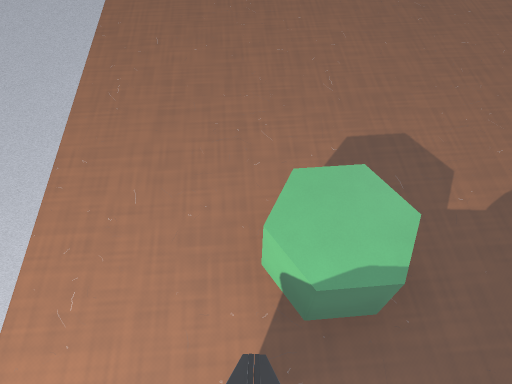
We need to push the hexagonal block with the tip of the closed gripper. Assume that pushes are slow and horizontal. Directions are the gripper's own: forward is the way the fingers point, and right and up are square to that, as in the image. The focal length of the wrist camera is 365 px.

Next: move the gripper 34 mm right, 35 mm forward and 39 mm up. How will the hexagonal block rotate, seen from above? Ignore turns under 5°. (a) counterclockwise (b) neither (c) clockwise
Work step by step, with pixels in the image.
The push goes from (253, 370) to (318, 267).
In the image, it goes mostly up.
The center of mass is at (334, 241). Projected to the push's height, it's at (331, 251).
The push's line passes through the center of mass.
Pushing up, through the center of mass, slides it with almost no turn.
Answer: b
